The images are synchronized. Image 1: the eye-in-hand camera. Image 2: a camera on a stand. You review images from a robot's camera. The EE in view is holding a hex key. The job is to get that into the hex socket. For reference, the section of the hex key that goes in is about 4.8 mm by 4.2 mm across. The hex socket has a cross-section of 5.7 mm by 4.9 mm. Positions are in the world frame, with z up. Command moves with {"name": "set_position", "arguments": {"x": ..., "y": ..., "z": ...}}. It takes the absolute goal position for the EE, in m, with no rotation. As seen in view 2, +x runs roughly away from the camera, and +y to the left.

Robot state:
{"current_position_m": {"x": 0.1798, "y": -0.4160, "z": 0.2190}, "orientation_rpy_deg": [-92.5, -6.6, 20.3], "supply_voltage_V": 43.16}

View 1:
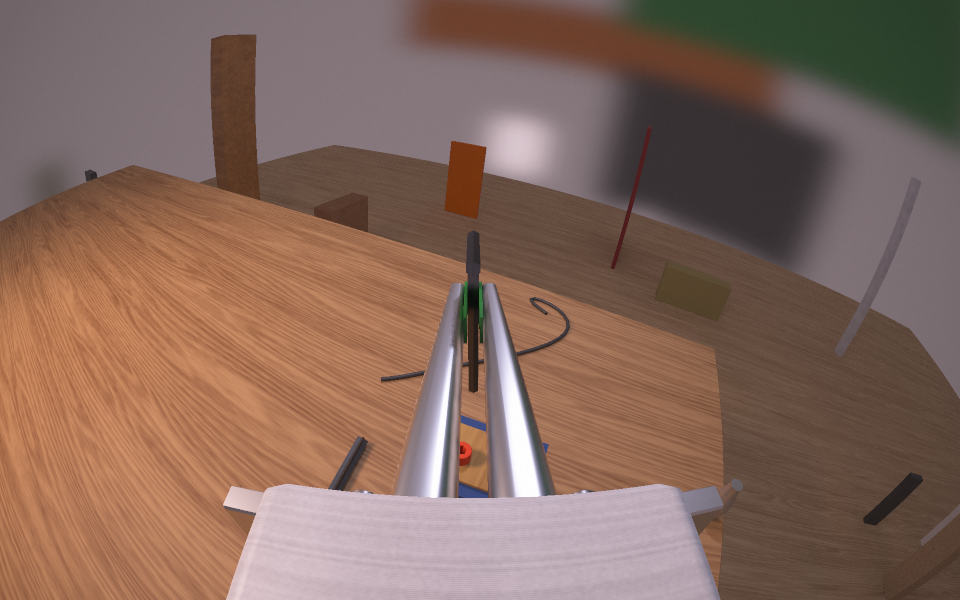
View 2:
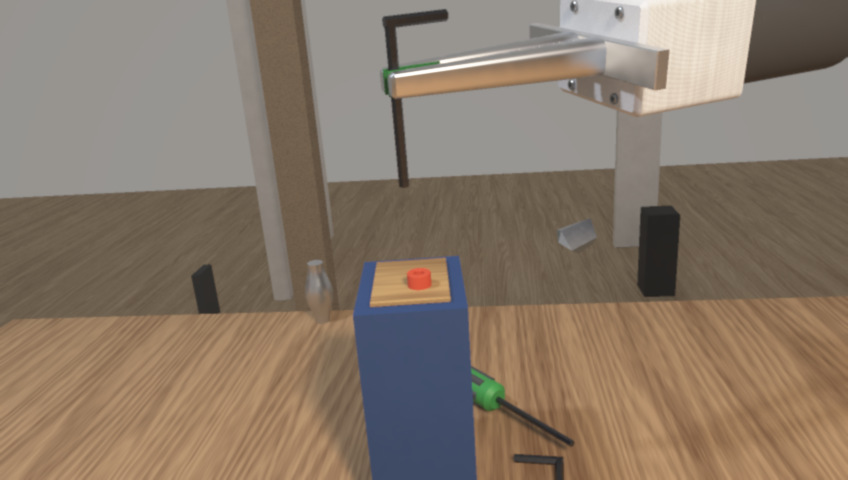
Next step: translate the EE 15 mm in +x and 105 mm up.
{"name": "set_position", "arguments": {"x": 0.1948, "y": -0.4160, "z": 0.3240}}
